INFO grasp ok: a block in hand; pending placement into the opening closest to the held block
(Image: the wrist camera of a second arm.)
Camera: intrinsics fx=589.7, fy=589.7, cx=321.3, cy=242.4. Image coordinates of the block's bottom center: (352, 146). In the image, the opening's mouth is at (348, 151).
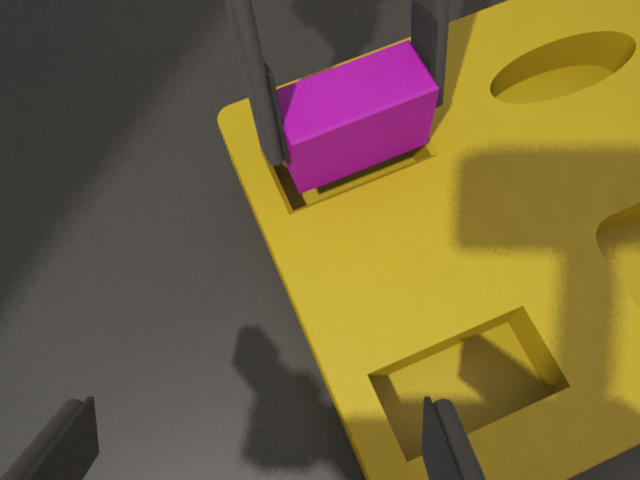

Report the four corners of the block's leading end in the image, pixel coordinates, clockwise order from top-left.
(281, 149), (399, 103), (423, 143), (301, 192)
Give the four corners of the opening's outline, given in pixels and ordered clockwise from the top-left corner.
(265, 150), (400, 98), (432, 152), (292, 208)
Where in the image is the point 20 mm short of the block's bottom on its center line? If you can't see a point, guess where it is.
(352, 115)
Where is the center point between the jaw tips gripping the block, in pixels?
(352, 126)
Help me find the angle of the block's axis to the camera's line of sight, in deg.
32
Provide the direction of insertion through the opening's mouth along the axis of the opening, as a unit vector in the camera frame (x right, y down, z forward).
[0.05, 0.39, 0.92]
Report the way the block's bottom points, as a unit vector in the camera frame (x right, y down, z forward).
[0.04, 0.39, 0.92]
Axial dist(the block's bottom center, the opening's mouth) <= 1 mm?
yes
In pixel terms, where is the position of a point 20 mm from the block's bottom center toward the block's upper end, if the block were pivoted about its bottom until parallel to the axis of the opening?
(352, 115)
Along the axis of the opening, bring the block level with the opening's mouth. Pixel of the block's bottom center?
(352, 146)
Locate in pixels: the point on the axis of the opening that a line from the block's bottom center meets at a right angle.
(348, 150)
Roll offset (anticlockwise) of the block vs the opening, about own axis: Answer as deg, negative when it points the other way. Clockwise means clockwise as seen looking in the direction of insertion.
0
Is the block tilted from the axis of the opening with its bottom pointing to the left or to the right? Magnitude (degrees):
0 degrees
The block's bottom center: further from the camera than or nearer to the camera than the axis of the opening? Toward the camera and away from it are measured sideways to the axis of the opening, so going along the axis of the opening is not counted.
further
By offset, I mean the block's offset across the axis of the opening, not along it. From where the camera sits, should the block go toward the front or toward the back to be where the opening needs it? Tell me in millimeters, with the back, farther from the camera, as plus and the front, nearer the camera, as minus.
-1.9 mm
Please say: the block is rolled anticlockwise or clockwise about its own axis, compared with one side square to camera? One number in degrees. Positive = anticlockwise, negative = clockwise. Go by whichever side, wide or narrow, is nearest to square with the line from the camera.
25
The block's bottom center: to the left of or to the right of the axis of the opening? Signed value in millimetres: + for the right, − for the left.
1.4
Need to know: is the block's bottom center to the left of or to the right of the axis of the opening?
right
